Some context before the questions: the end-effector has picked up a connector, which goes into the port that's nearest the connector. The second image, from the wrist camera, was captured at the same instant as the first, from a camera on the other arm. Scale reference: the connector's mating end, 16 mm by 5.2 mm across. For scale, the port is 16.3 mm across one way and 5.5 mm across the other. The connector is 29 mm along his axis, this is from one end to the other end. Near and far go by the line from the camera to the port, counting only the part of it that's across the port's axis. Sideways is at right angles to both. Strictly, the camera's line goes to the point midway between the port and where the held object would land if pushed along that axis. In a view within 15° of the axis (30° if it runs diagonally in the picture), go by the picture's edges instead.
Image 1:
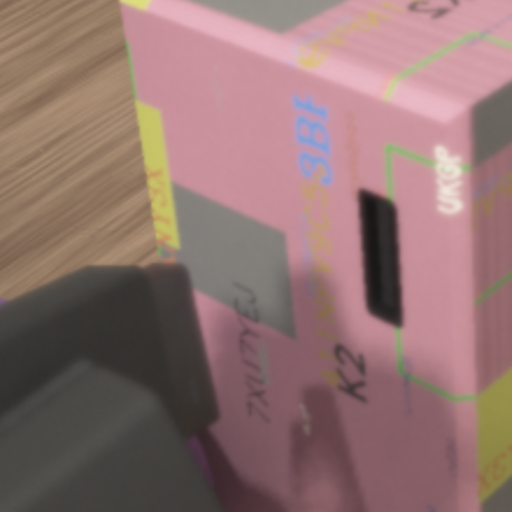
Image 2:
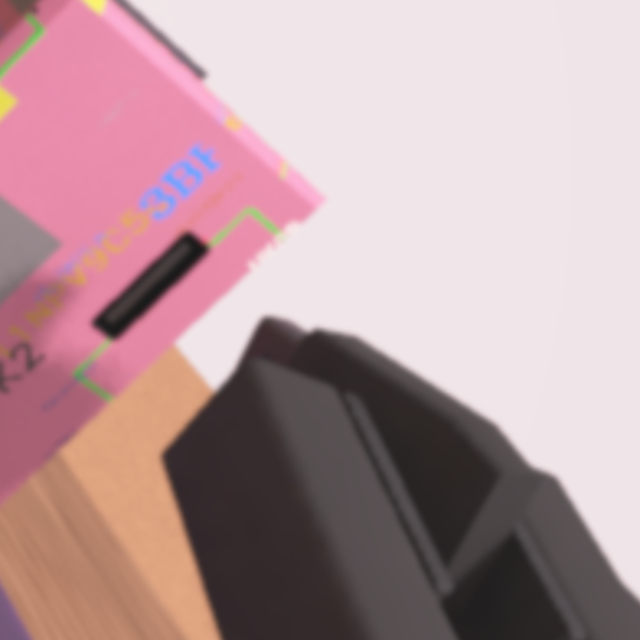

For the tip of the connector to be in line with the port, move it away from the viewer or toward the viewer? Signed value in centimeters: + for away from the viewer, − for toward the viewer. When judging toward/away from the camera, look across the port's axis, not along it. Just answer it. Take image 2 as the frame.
0.43
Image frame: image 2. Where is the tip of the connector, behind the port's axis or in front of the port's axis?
In front
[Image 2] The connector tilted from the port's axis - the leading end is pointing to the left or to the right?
Left
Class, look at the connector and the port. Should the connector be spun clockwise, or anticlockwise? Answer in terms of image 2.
clockwise
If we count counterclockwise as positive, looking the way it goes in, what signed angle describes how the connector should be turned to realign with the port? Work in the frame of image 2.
-17°
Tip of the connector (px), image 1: (185, 342)
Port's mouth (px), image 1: (381, 259)
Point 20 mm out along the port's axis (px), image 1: (244, 354)
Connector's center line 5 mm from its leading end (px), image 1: (150, 361)
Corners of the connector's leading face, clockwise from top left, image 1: (147, 262), (188, 262), (223, 421), (182, 418)
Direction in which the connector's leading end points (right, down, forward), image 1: [0.50, -0.29, 0.82]
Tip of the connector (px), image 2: (242, 383)
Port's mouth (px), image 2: (150, 286)
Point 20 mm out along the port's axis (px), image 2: (234, 391)
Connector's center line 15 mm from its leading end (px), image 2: (352, 463)
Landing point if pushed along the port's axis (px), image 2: (141, 259)
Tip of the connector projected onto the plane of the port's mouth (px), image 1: (351, 232)
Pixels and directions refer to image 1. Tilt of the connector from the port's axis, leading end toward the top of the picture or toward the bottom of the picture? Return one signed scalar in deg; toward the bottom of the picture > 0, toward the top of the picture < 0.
3
